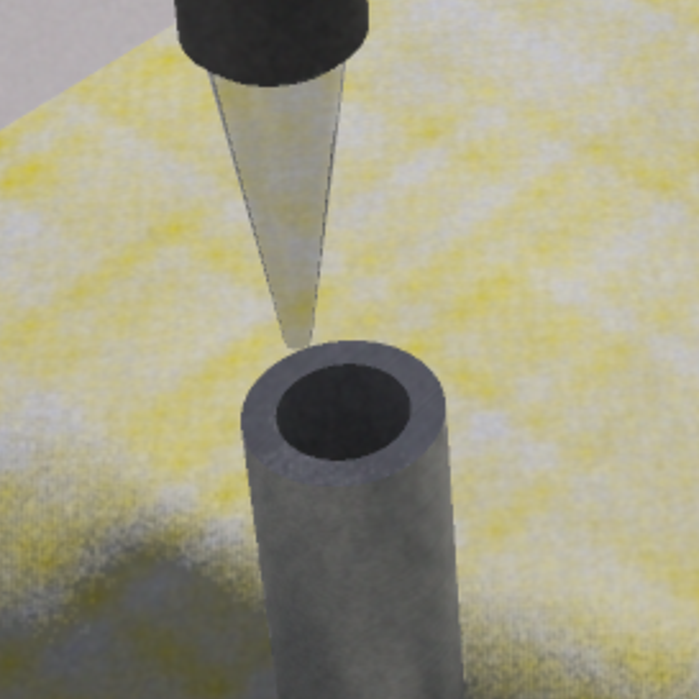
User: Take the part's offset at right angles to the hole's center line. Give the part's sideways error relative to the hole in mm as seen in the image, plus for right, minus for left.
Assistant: -2.4 mm

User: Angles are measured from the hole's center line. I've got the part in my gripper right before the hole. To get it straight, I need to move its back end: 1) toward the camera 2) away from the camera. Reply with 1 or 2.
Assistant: 1

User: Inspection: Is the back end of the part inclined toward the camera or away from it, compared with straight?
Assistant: The back end is inclined 2° away from the camera.

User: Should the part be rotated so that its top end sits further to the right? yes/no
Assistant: no

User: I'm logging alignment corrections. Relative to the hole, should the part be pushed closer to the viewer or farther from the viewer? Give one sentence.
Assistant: It should be pushed farther from the viewer.
